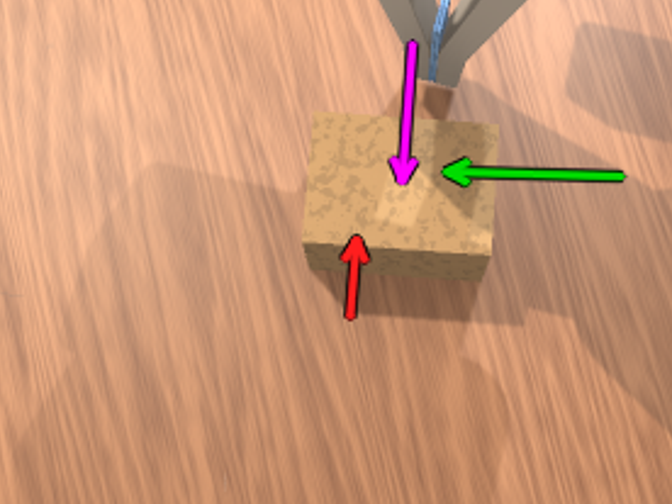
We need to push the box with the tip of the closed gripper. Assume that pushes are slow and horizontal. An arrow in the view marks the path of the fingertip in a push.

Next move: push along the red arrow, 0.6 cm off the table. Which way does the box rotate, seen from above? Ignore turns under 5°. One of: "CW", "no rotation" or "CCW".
CW
